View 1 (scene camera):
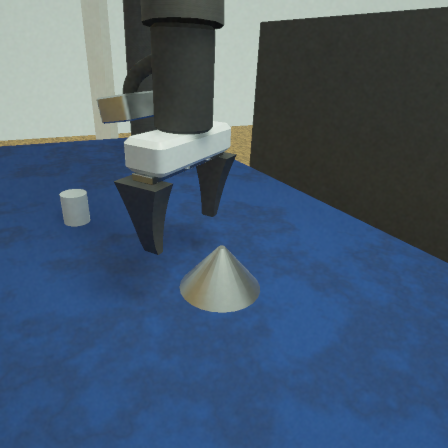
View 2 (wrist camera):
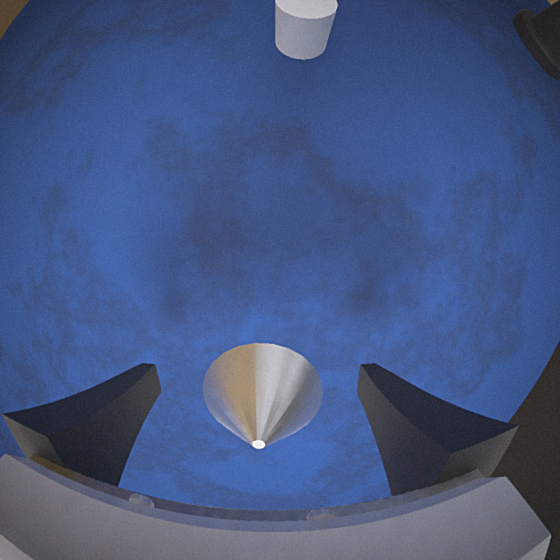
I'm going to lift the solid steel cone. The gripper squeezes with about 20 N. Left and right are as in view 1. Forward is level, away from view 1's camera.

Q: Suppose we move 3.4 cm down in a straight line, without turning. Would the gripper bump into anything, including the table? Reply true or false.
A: false
